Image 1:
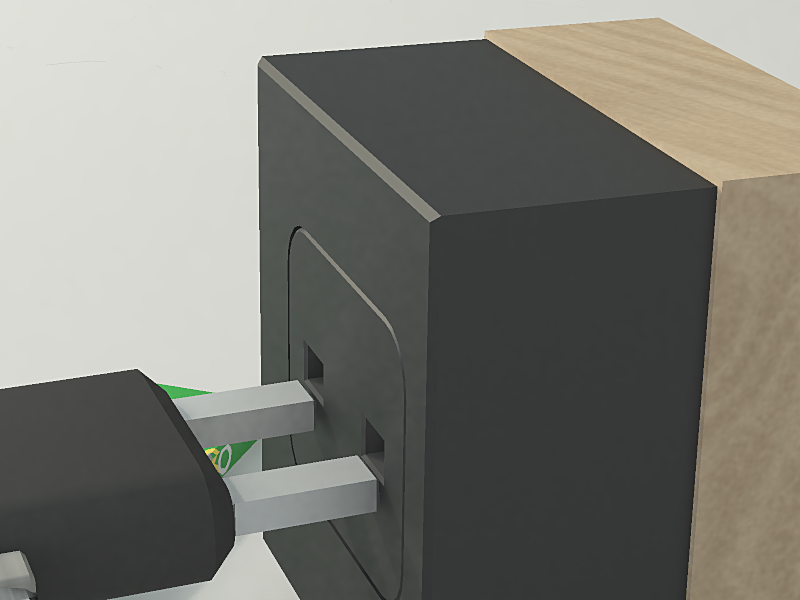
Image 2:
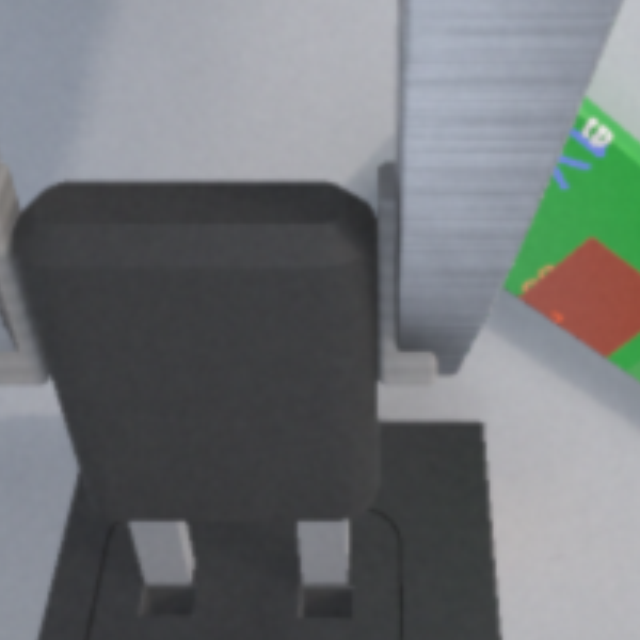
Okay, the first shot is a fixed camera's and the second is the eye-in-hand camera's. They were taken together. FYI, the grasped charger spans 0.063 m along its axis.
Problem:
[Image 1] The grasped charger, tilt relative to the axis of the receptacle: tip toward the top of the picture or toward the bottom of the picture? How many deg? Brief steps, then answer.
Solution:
Tip at (339, 441)
30 mm back along its center line: (86, 483)
If it were straight, that would be at (85, 477)
The difference has a component of 5.7 px toward the bottom of the picture
At about 8.93 px/mm, that's 5.7 / 8.93 = 0.6 mm
Its tail end leans asin(0.6 / 30) = 1° that way, so its tip points toward the top of the picture
Answer: 1° up
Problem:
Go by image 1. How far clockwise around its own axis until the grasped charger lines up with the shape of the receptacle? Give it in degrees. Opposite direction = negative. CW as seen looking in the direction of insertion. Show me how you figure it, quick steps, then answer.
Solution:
Across its tip, its midline runs from (338, 426) to (339, 457)
Matched to the receptacle, that would run from (338, 426) to (339, 457)
So it's rolled about 0°
Answer: 0
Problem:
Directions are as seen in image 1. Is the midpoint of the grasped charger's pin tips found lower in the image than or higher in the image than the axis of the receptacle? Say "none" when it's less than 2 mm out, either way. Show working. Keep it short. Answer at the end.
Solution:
Tip at (339, 441), receptacle at (341, 409)
Gap along the axis ≈ 0.4 mm
Pushed straight in, it lands at (342, 441)
Its miss has a component of 32.0 px toward the bottom of the picture
Scale that way ≈ 8.58 px/mm
Offset = 32.0 / 8.58 = 3.7 mm
Answer: lower
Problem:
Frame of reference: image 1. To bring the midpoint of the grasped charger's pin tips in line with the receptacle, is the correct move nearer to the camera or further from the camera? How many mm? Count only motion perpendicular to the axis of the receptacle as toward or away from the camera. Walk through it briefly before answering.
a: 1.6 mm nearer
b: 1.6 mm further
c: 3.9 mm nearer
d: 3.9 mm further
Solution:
Image 1: tip at (339, 441), receptacle at (341, 409)
Image 2: tip at (248, 575), receptacle at (247, 600)
Let g be the gap along the axis, d the offset away from image 1's camera, and s the offset downward in image 1
s ≈ 3.7 mm
In image 1 it looks 0.8 mm out along the axis: 0.96 g + 0.28 d = 0.8
In image 2 it looks 0.5 mm across the axis (right is positive): 0.96 d - 0.27 s = 0.5
Solving: g = 0.4 mm, d = 1.6 mm
Answer: a
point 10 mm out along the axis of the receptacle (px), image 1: (259, 420)
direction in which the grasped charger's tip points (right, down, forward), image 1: [0.94, -0.13, 0.33]
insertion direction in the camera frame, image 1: [0.94, -0.11, 0.32]
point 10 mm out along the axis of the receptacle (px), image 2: (242, 558)
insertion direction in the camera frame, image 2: [-0.02, 0.67, 0.74]
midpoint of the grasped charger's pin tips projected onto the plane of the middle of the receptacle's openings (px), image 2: (248, 576)
